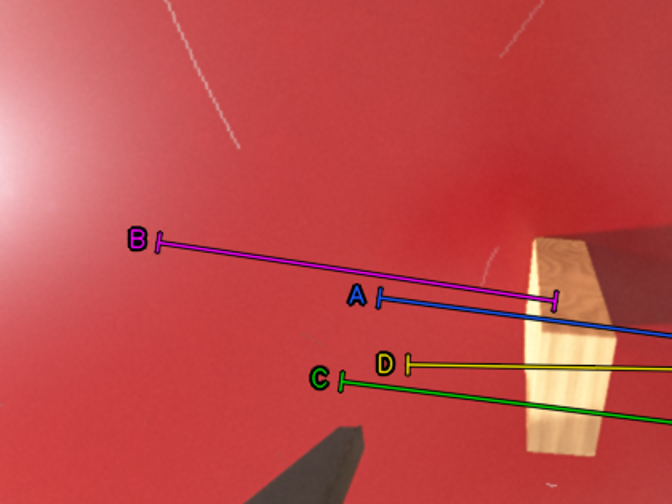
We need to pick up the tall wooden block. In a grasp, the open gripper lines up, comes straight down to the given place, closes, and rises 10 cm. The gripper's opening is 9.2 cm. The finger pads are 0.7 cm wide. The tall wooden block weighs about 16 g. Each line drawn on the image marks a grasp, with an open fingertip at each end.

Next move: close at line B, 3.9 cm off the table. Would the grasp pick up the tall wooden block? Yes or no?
No
